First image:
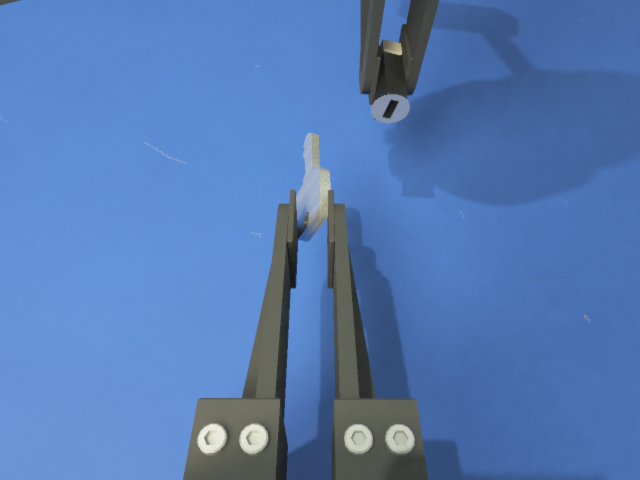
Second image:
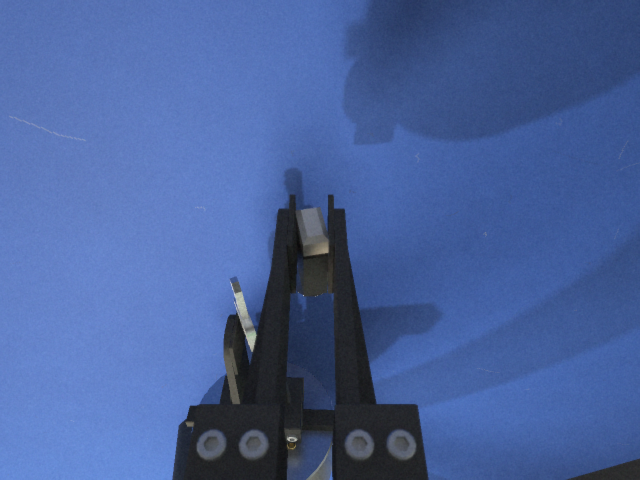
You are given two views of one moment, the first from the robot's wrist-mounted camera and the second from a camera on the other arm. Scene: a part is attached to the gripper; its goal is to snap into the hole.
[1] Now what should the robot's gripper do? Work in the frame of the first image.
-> Swing the part's rear end 3° left and 4° farther from the camera, pivoting on its tip. Twist it 12° counterclockwise, as seen from its rear end. Shift the part 30.1 mm right and 2.3 mm closer to the camera. Then guide it straight in.
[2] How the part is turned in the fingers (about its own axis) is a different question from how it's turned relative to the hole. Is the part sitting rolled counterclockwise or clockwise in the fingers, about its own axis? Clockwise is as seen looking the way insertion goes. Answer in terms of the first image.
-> Clockwise
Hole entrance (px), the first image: (390, 109)
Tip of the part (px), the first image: (310, 136)
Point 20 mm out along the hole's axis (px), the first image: (393, 149)
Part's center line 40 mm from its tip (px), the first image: (311, 222)
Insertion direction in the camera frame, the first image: [0.02, -0.87, 0.50]
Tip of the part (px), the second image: (233, 279)
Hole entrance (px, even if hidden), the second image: (311, 278)
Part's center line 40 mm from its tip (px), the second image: (248, 331)
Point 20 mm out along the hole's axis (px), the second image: (311, 305)
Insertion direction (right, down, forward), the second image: [0.02, -0.60, -0.80]
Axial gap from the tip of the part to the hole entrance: 10.0 mm
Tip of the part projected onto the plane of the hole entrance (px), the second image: (230, 265)
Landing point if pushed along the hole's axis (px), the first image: (311, 116)
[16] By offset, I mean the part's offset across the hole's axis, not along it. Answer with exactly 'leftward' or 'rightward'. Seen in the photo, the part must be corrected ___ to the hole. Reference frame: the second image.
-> rightward
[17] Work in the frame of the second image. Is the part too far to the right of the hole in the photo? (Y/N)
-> N
